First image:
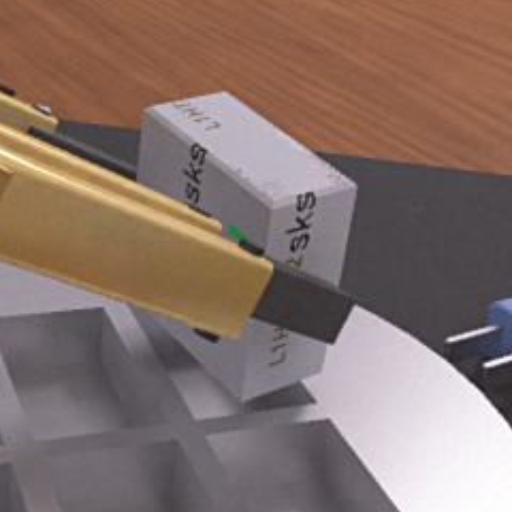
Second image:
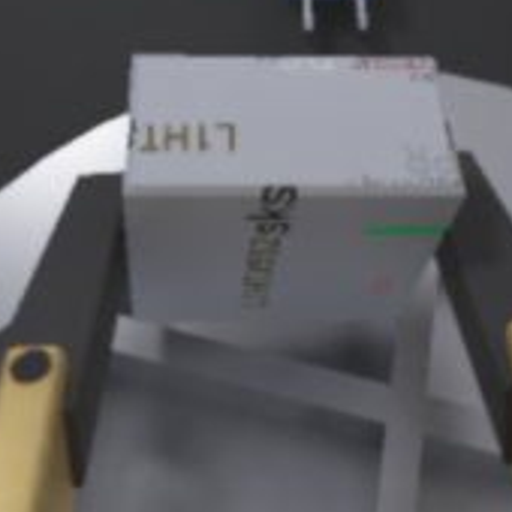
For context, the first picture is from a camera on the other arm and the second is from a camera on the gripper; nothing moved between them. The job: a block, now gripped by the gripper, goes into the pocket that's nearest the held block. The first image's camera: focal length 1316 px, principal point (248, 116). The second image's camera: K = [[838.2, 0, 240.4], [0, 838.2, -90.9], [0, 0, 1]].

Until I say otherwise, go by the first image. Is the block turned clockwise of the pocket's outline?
No.
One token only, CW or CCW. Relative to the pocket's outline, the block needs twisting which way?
CW
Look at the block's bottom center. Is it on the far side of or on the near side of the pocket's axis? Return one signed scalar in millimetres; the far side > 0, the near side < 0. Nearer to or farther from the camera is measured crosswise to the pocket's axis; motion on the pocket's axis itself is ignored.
-0.4
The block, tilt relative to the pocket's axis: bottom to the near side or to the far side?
Far side
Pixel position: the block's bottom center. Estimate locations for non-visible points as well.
(219, 333)
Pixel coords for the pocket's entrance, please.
(217, 351)
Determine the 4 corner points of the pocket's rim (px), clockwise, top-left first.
(127, 304), (234, 293), (318, 403), (195, 419)
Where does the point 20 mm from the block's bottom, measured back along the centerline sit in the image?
(231, 254)
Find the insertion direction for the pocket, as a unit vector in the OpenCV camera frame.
[-0.08, 0.94, 0.33]
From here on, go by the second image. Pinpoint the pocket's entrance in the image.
(262, 270)
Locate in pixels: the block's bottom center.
(263, 259)
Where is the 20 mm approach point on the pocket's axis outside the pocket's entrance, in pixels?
(256, 216)
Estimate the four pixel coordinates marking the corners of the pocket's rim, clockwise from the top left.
(156, 175), (410, 230), (391, 385), (106, 312)
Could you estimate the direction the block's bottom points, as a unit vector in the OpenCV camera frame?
[-0.06, 0.70, 0.71]
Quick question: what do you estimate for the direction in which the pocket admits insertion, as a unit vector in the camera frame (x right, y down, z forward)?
[0.06, 0.73, 0.69]
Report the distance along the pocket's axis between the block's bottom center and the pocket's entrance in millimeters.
4.6 mm
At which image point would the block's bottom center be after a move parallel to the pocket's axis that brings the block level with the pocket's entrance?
(264, 270)
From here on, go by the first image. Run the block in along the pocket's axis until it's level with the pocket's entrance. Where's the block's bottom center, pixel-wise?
(218, 352)
